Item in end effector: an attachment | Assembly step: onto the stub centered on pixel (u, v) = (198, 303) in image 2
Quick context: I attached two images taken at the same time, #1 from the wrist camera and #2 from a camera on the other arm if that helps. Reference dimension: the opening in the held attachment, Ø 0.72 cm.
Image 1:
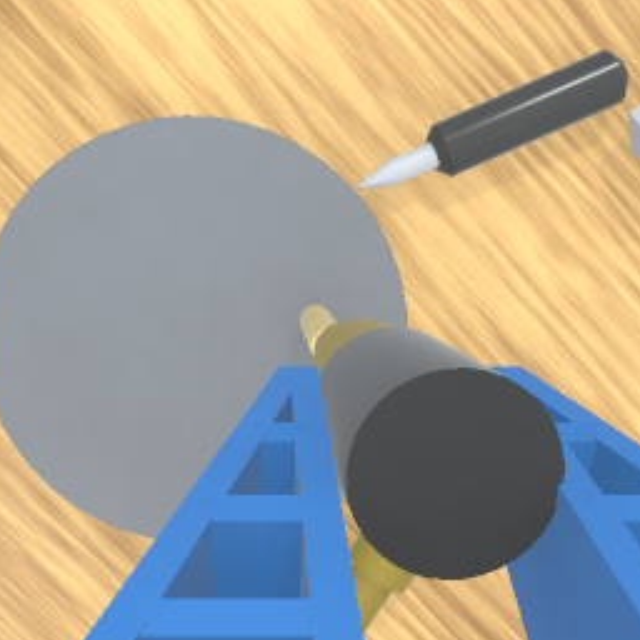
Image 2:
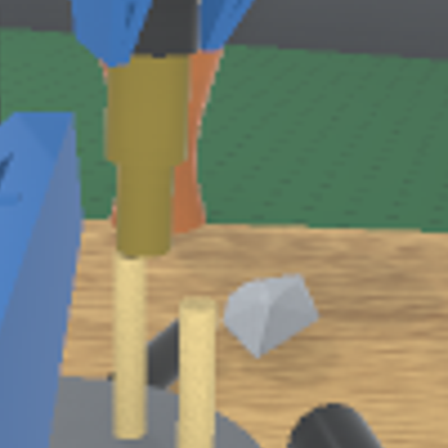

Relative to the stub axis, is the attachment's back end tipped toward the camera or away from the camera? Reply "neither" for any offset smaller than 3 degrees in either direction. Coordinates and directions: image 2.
neither

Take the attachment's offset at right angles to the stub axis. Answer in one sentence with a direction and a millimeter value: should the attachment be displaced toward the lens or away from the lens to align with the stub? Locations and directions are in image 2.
It should be displaced 26.8 mm toward the lens.

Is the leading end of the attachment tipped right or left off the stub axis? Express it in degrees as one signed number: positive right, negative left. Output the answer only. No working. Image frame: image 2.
-1

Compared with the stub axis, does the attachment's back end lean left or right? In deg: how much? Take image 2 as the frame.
1 degree right
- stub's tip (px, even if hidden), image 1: (287, 508)
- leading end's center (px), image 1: (346, 354)
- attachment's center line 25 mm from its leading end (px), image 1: (371, 381)
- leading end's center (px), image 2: (143, 249)
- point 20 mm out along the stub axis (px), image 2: (199, 197)
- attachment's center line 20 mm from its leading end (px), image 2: (146, 152)
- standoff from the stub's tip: 0.6 mm
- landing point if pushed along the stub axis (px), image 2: (143, 252)
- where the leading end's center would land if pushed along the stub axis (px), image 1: (346, 353)
